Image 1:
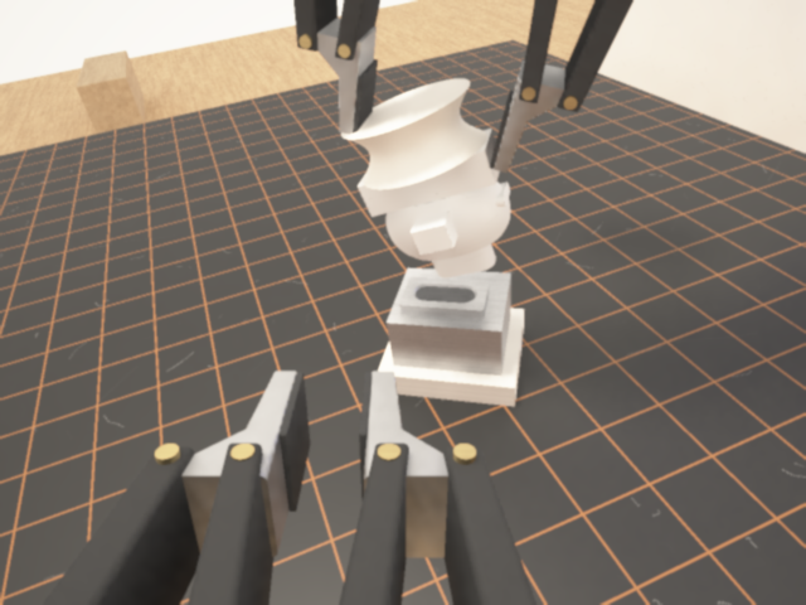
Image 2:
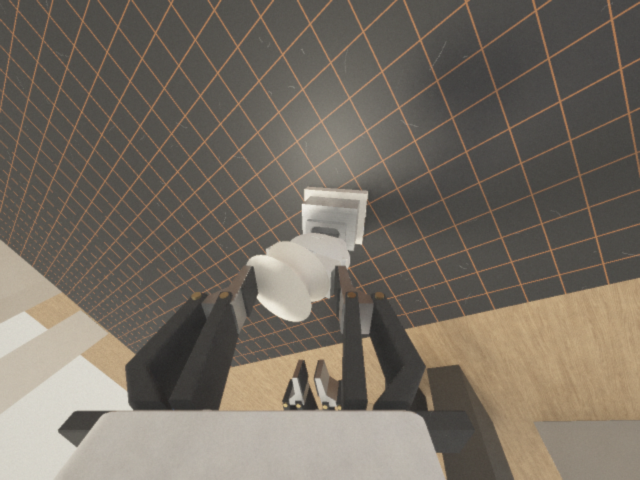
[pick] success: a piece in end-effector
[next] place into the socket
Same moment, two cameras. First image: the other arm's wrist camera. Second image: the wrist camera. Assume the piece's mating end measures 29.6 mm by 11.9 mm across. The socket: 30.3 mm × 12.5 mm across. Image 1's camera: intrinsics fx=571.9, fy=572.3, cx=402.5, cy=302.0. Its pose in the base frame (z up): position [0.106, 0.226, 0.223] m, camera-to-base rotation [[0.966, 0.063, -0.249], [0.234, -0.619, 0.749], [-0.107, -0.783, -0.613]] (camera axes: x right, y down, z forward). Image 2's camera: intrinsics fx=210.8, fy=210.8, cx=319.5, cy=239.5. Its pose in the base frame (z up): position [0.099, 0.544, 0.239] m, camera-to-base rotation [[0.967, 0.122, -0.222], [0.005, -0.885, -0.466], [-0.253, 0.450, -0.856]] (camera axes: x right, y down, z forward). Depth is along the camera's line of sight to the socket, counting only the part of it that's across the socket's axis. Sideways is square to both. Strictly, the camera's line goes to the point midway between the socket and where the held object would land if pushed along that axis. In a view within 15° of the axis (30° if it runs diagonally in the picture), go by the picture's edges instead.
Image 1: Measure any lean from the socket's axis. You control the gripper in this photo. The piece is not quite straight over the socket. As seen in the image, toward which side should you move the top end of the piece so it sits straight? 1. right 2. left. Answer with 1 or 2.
1

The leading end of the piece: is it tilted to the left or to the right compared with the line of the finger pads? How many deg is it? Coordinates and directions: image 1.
31° right

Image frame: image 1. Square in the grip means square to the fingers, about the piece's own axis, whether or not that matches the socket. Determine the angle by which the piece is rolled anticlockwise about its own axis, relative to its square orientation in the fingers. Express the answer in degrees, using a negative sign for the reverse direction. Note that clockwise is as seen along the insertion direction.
-1

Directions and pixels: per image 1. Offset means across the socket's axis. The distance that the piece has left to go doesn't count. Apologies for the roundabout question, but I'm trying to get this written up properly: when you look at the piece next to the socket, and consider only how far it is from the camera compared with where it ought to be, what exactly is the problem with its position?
It's too close to the camera

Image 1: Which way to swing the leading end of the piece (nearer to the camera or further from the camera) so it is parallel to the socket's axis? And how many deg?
4° further

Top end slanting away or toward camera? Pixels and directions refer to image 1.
away

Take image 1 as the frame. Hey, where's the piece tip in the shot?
(466, 267)

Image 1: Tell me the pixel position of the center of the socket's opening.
(444, 292)

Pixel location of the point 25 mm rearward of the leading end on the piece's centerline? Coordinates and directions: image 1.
(449, 223)

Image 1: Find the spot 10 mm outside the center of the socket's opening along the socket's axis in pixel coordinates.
(443, 276)

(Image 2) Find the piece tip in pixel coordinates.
(332, 242)

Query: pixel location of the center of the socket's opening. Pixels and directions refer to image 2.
(324, 233)

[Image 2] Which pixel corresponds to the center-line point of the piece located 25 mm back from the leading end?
(319, 253)

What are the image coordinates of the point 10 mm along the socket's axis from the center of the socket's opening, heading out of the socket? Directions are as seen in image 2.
(322, 238)

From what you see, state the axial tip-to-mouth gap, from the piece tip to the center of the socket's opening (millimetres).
15.9

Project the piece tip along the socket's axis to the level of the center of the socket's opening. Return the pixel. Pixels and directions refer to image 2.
(336, 234)

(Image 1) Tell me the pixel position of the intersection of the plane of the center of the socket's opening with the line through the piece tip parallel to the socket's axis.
(468, 294)

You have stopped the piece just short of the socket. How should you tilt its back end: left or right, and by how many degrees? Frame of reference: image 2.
Right, 16°
